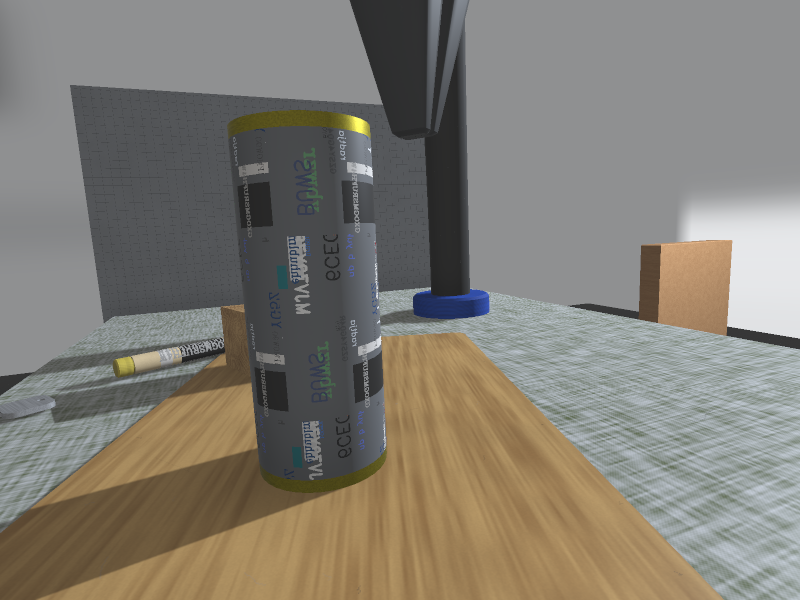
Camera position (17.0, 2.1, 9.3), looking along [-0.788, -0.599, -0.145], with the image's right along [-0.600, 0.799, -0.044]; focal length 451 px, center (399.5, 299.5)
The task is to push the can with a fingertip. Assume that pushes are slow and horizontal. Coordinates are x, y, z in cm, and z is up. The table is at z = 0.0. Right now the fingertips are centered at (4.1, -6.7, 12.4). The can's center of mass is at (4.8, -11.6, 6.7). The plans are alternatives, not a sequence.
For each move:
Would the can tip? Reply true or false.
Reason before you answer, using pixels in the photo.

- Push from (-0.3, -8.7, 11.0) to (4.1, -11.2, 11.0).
Center of mass: (313, 302)
Path: (437, 191) to (323, 192)
The push is 11.0 cm up, and the edge of the base is 2.6 cm past the center of mass.
Tipping takes table friction over about 0.2, and most tables have more.
Answer: true

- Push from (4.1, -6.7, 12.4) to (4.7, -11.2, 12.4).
Center of mass: (313, 302)
Path: (415, 136) to (310, 153)
The push is 12.4 cm up, and the edge of the base is 2.6 cm past the center of mass.
Tipping takes table friction over about 0.2, and most tables have more.
Answer: true
